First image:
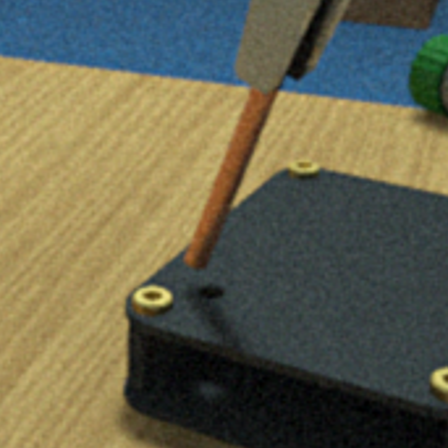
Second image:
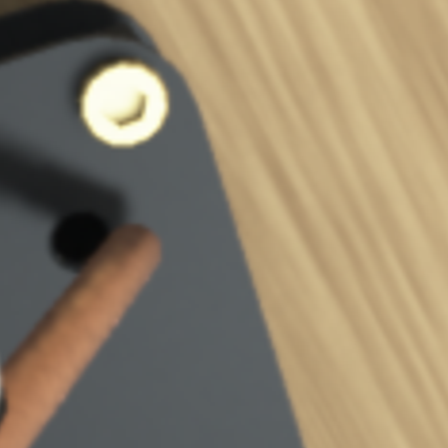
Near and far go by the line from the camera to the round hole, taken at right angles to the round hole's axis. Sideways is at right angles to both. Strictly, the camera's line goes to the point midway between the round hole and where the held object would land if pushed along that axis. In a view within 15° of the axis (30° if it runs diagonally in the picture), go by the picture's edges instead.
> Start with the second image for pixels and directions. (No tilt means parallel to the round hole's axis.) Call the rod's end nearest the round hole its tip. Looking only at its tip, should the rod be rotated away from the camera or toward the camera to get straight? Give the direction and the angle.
Toward the camera, 9.5°

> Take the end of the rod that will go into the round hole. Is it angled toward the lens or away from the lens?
Away from the lens

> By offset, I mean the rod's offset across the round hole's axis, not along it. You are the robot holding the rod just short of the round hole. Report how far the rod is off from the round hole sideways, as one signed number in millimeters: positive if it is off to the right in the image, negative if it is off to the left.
+3.3 mm

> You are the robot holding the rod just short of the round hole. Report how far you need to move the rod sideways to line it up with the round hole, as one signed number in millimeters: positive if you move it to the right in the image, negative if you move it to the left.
-3.3 mm

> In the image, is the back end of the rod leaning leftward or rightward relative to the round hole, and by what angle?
Leftward, 19.0°

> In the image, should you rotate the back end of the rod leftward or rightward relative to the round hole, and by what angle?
Rightward, 19.0°

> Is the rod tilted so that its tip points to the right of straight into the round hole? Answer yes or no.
yes
